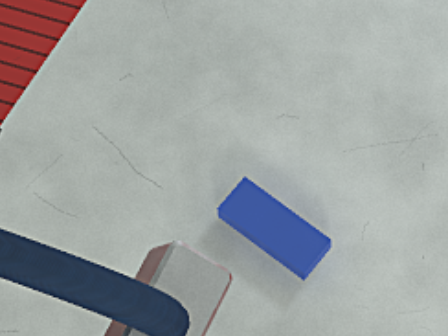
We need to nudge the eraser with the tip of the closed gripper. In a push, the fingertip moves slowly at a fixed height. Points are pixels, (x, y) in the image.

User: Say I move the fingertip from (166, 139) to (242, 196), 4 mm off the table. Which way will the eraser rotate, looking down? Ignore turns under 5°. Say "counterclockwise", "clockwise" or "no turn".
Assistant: no turn
